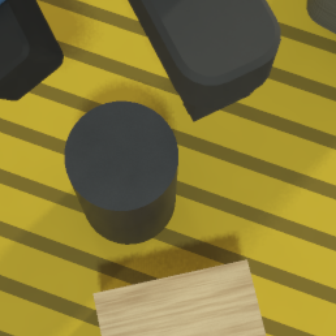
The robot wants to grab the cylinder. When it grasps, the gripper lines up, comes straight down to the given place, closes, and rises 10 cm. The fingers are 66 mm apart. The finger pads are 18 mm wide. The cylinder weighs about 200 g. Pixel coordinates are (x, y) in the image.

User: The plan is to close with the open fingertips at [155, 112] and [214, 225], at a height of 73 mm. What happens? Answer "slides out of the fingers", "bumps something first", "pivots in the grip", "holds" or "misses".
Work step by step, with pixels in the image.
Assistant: Way in: a finger hits the cylinder at [144, 105].
Answer: bumps something first
